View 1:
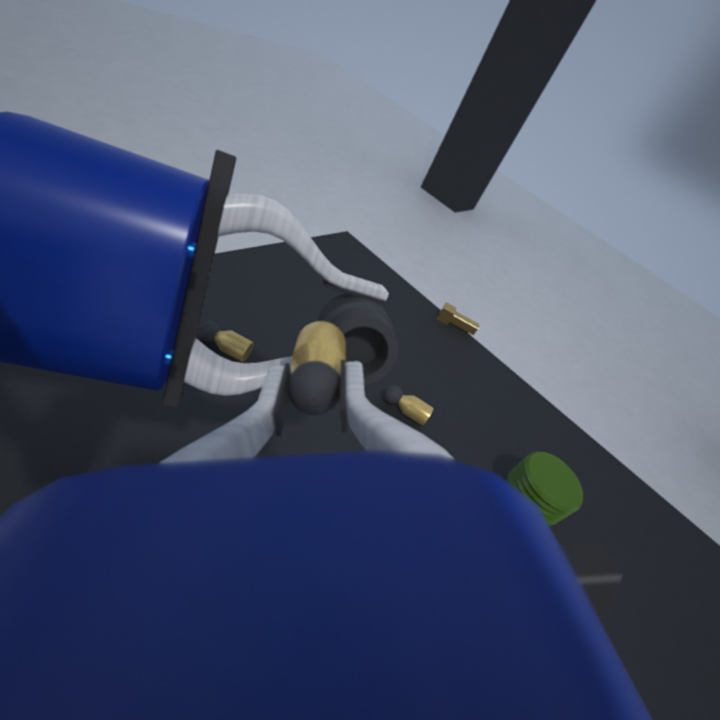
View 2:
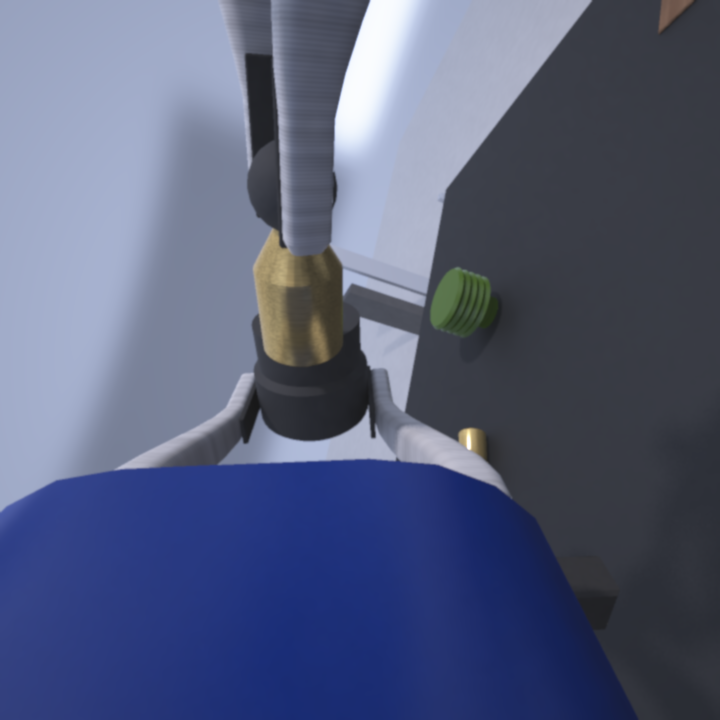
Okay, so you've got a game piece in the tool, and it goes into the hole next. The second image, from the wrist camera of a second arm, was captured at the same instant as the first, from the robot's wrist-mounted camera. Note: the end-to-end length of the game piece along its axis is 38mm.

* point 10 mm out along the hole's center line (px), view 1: [366, 364]
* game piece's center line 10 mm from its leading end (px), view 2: [300, 301]
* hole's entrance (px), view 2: [306, 318]
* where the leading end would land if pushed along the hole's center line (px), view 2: [304, 348]
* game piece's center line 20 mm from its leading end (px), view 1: [317, 370]
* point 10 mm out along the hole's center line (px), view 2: [302, 277]
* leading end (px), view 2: [303, 344]
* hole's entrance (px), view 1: [362, 352]
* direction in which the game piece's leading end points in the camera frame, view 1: [-0.03, -0.41, 0.91]
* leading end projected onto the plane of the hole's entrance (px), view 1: [321, 342]

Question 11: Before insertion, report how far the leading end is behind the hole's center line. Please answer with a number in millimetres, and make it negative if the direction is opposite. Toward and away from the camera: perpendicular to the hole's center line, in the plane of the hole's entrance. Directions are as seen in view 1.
-7.4

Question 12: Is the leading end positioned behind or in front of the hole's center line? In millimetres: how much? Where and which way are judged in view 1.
in front, 7.4 mm
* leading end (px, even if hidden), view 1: [321, 343]

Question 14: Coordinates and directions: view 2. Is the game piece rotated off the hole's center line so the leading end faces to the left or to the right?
left
